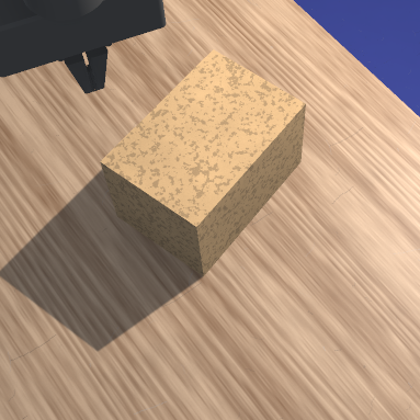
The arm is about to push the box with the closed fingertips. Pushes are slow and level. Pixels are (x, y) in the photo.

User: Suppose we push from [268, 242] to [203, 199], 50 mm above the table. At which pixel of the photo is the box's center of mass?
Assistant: [208, 161]

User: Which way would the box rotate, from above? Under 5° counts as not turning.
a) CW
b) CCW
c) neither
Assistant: a
